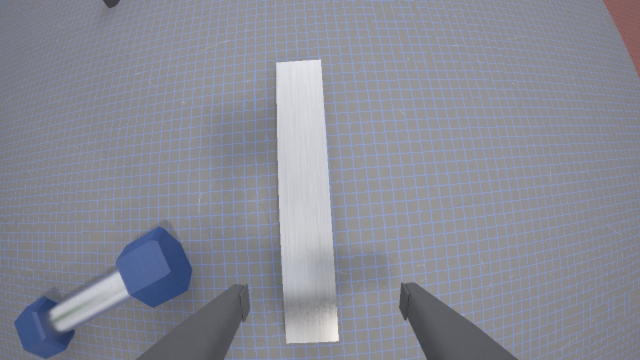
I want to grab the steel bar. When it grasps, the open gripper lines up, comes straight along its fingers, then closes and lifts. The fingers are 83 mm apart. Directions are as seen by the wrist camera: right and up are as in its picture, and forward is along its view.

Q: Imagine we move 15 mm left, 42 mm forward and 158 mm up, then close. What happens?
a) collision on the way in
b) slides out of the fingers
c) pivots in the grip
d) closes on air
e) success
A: d

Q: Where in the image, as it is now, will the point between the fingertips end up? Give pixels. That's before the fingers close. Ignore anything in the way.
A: (301, 41)

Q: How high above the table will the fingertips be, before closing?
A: 47 mm
